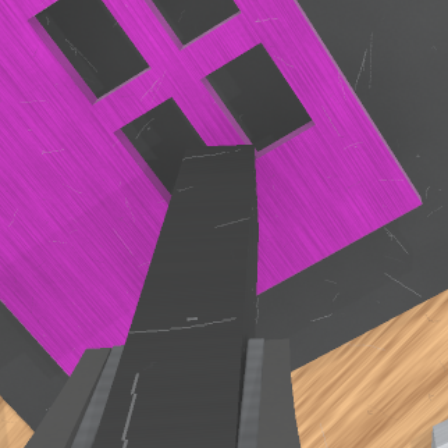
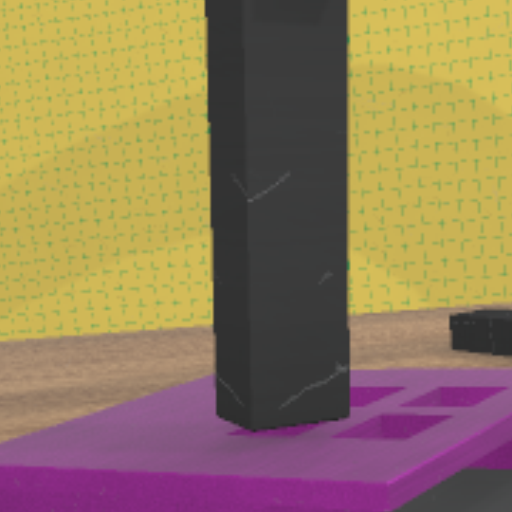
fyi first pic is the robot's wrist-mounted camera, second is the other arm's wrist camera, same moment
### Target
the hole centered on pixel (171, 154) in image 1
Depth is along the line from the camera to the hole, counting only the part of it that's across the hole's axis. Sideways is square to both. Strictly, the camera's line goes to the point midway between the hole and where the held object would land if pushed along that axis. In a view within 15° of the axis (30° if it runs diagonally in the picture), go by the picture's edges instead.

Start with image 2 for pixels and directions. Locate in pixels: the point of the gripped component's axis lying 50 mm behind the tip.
[278, 159]
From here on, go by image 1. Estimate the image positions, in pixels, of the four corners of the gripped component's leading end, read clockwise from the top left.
[190, 148], [251, 146], [256, 226], [196, 229]
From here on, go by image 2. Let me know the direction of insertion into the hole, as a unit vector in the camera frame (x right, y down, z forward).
[0.11, 0.98, 0.17]
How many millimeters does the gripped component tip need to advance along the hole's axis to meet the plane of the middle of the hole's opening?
3.9 mm
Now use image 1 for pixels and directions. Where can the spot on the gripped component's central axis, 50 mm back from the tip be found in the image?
[208, 289]
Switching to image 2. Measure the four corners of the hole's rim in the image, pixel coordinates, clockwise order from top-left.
[223, 435], [279, 412], [347, 413], [293, 437]
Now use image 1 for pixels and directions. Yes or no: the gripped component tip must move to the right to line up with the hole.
No
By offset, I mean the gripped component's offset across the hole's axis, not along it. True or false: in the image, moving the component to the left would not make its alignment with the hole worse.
True
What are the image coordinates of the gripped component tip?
[223, 188]
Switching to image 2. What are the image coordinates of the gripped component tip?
[282, 418]
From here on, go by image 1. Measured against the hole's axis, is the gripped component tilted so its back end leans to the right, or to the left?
Right
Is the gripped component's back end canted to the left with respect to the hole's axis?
No
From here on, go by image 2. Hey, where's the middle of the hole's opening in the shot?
[286, 424]
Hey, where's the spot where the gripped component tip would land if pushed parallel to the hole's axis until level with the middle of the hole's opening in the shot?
[284, 438]
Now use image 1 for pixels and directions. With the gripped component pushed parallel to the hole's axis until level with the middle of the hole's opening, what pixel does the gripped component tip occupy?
[225, 182]
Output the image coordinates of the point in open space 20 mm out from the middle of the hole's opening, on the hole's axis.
[154, 188]
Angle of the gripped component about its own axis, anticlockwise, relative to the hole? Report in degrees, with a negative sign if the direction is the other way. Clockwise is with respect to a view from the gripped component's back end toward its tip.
-31
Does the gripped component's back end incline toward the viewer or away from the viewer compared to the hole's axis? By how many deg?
Toward, 4°
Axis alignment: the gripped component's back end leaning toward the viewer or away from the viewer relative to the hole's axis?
Toward
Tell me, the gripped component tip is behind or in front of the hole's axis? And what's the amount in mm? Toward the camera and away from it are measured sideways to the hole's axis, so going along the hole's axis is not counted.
Behind, 1.6 mm
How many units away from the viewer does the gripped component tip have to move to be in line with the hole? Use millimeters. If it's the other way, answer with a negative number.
-1.6
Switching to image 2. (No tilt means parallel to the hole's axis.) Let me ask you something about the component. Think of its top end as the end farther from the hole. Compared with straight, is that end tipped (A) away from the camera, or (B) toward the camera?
B
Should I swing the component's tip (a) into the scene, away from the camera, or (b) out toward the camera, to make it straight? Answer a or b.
b
